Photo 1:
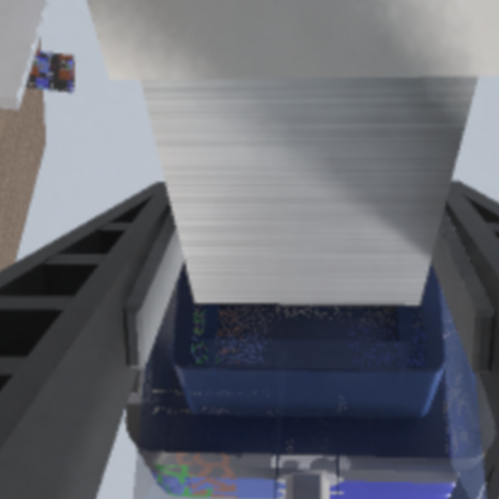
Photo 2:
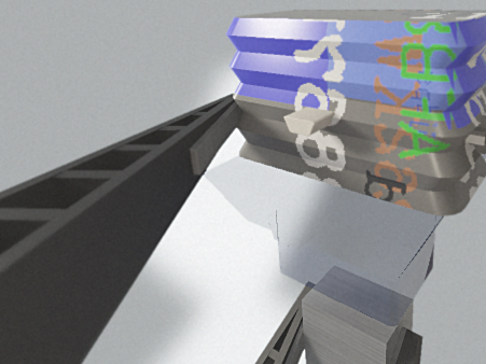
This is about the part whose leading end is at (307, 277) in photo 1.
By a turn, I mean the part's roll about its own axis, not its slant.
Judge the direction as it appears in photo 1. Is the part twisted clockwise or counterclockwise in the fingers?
counterclockwise
